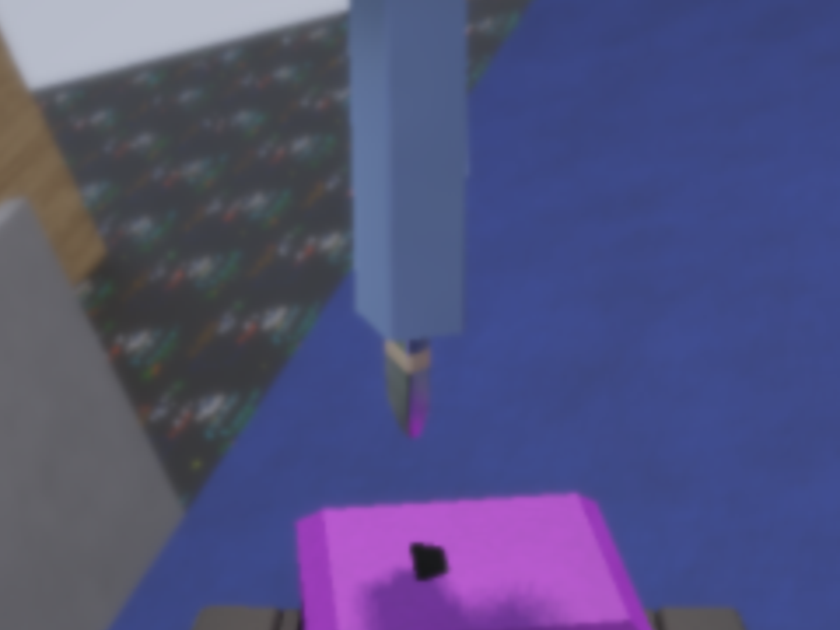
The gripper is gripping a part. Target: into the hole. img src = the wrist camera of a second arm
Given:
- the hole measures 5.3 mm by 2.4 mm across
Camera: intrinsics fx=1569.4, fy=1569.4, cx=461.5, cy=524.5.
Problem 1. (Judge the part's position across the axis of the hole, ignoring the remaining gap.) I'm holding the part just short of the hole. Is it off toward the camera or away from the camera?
It's off away from the camera.

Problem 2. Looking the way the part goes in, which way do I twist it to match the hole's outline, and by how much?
Clockwise, 13.7°

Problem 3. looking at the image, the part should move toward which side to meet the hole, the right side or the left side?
the right side

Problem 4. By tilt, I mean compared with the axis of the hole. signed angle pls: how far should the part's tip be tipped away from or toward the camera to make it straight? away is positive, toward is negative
+3.8°

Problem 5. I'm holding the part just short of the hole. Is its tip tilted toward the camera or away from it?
Toward the camera.
